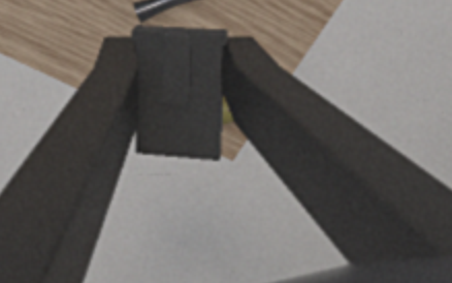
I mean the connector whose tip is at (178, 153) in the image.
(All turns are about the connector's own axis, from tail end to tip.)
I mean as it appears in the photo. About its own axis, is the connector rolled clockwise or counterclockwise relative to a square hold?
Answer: clockwise
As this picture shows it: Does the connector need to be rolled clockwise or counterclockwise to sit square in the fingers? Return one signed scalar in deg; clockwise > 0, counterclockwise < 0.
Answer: -13.7
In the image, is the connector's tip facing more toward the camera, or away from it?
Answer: away
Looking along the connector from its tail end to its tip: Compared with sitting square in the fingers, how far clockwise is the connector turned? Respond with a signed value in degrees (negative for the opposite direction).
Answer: 13.7
